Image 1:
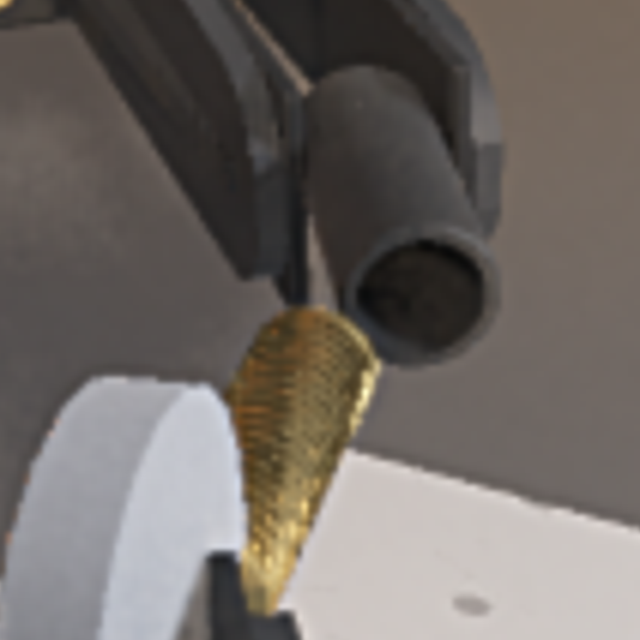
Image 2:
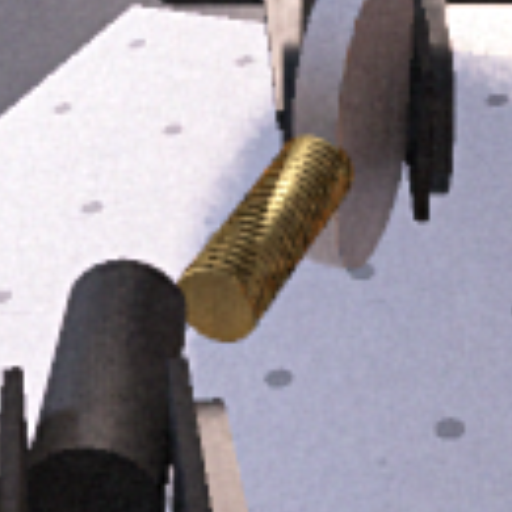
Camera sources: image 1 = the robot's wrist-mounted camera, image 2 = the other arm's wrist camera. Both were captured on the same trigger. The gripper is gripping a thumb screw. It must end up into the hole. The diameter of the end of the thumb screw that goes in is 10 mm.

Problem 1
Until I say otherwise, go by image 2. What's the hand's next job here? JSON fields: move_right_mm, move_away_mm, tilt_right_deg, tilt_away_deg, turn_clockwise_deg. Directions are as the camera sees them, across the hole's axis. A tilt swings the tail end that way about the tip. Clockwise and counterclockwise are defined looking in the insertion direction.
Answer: {"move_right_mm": -9.2, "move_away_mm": -1.0, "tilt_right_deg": -21, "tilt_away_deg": 6, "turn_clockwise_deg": 0}
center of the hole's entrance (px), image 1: (421, 298)
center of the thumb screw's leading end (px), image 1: (314, 361)
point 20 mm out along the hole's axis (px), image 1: (472, 437)
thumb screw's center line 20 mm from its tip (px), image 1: (247, 497)
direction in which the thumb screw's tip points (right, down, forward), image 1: [0.28, -0.37, 0.88]
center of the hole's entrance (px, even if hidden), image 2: (127, 308)
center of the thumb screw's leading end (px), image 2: (213, 307)
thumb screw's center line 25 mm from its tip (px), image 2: (298, 193)
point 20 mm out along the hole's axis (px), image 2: (144, 213)
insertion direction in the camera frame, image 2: [-0.12, 0.43, -0.90]
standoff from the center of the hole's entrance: 4 mm
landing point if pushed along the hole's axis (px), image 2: (211, 328)
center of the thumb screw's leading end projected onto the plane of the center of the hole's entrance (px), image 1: (307, 334)
